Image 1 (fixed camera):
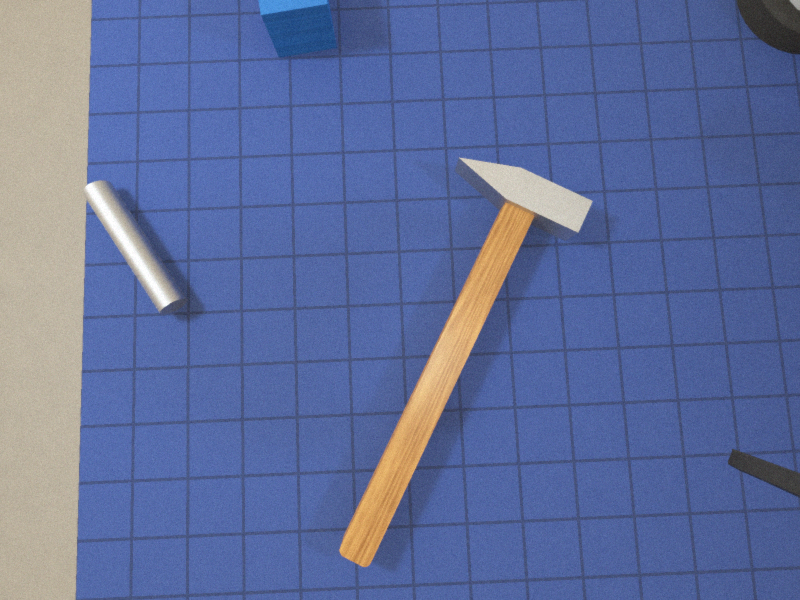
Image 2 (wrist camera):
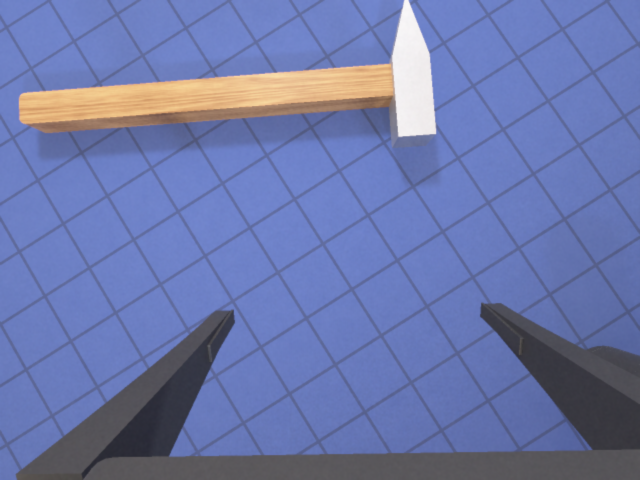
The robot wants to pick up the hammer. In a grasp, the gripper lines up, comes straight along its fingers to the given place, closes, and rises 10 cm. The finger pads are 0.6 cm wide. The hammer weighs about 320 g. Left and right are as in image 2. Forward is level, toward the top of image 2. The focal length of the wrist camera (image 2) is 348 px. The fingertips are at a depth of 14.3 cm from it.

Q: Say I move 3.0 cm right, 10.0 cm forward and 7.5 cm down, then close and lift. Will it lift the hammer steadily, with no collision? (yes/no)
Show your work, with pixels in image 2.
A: Open fingertips: [314, 139] and [472, 132]
Their height above the table: 1.0 cm
Way in: clear.
The fingers overlap it by 1.3 cm from their tips.
Width at the pads: 2.2 cm
Once gripped, the pads press on it head-on.
Weight: about 320 g
Center of mass: [377, 89]
The pads can hold that.
Answer: yes

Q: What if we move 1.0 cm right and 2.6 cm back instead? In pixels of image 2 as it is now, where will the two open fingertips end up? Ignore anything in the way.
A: [257, 379] and [506, 374]

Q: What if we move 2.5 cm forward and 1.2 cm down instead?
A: [242, 255] and [467, 248]
